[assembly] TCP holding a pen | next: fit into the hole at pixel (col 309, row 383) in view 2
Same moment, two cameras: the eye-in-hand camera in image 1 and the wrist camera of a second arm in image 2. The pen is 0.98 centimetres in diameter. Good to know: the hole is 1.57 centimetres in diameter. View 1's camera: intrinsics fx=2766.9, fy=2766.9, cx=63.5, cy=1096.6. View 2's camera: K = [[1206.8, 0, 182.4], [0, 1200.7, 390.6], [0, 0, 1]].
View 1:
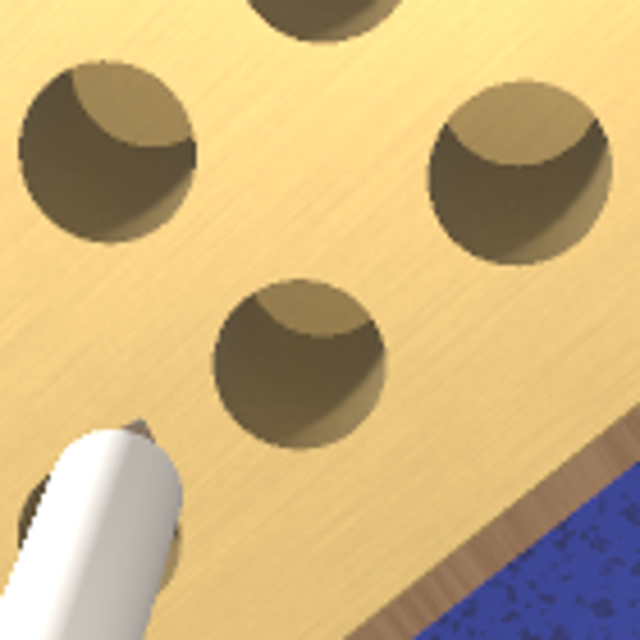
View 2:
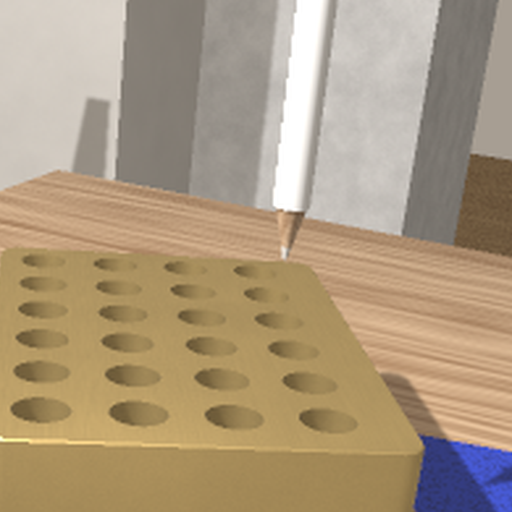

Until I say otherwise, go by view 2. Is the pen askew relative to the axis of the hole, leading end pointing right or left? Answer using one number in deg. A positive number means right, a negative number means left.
0
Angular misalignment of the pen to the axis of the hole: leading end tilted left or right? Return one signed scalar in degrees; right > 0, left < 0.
0
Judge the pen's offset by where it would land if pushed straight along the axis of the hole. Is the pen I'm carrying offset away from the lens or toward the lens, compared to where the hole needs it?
It's offset toward the lens.
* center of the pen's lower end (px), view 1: [140, 424]
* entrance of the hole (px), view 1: [299, 366]
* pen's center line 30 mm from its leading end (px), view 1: [88, 575]
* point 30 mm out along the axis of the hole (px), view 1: [272, 487]
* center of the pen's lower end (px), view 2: [284, 259]
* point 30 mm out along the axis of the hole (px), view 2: [324, 283]
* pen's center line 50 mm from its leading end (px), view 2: [308, 70]
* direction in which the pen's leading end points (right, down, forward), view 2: [-0.09, 0.91, 0.40]
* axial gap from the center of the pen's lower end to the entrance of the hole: 3.70 cm
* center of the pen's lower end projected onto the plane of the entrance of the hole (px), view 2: [268, 384]
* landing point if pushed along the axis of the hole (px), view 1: [190, 280]
